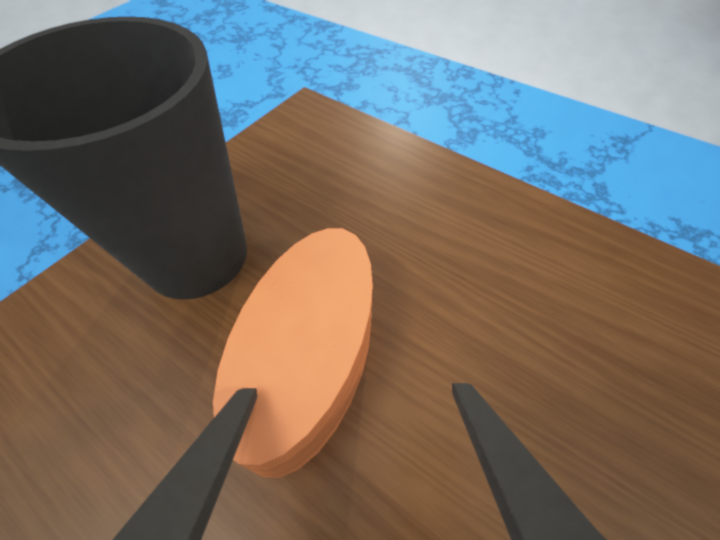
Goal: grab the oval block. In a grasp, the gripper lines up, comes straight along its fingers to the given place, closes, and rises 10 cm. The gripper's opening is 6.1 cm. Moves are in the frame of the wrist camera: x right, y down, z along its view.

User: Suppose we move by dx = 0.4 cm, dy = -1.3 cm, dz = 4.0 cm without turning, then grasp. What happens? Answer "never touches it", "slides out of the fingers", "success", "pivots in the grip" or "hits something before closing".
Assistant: hits something before closing

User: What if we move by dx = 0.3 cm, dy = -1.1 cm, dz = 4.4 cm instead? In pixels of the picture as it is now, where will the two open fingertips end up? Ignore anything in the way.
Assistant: (291, 333) and (434, 329)

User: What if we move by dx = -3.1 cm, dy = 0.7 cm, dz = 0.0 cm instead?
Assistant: (159, 416) and (354, 411)

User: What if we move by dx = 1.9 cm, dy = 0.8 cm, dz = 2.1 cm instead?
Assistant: (324, 396) and (490, 392)

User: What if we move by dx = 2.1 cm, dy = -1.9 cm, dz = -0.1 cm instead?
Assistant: (324, 330) and (520, 326)

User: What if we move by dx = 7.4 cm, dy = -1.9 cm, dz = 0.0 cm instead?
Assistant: (493, 331) and (687, 326)

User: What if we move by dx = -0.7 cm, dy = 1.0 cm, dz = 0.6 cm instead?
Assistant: (240, 417) and (427, 412)
